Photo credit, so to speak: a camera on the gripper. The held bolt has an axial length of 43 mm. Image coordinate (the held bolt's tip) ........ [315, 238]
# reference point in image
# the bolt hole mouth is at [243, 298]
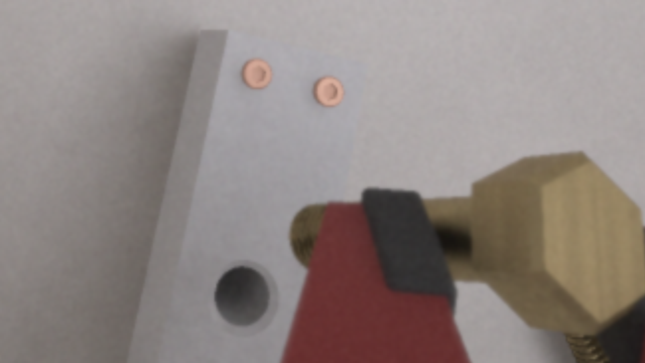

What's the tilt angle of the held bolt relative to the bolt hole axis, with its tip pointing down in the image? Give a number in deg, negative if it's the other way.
11
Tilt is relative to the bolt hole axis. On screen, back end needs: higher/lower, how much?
Lower, 11°
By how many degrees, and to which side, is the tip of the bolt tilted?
17° to the left
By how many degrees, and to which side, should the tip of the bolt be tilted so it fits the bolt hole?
17° to the right
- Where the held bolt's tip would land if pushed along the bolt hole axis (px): [270, 202]
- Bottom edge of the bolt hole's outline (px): [244, 328]
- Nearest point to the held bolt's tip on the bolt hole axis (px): [284, 354]
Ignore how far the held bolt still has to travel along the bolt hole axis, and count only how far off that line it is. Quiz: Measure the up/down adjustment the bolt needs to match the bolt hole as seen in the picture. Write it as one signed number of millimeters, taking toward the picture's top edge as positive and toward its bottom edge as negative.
-13.1 mm
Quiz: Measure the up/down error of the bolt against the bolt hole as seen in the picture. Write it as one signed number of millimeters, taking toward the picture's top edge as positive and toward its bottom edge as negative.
+13.1 mm
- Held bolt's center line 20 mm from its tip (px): [418, 238]
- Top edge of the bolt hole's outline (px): [243, 268]
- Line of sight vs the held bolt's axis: 32 deg
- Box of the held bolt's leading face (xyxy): [288, 204, 341, 272]
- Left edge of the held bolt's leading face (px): [288, 238]
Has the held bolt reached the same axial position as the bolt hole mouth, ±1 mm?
No
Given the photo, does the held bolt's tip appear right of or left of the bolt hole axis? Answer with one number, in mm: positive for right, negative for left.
4.3
